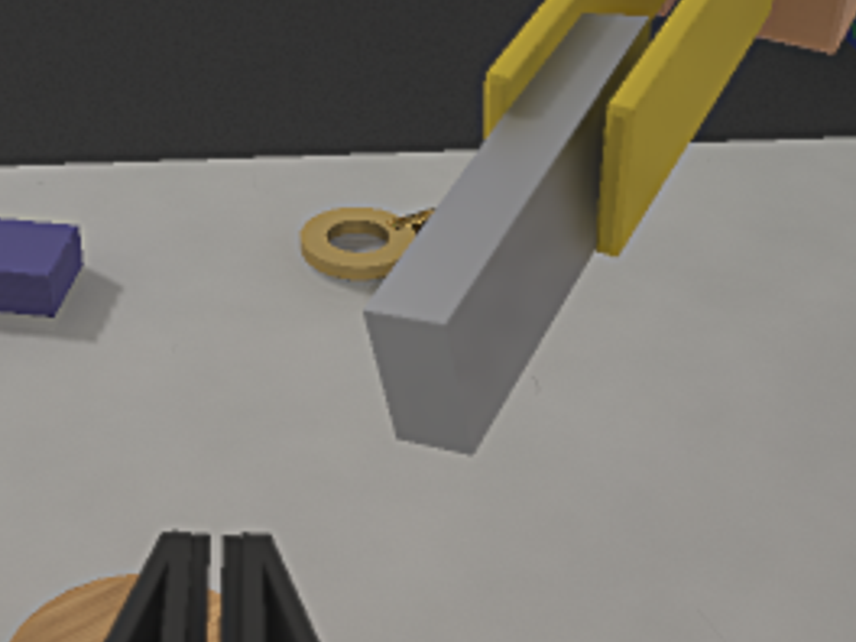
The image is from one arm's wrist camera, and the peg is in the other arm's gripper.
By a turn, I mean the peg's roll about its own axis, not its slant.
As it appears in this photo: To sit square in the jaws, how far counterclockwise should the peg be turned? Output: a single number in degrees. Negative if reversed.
-10

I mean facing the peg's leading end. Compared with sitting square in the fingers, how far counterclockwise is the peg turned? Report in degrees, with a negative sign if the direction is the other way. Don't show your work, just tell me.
+10

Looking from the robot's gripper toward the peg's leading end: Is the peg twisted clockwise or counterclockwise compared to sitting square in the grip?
clockwise

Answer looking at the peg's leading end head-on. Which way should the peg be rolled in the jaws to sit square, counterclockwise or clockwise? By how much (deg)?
clockwise, 10 degrees
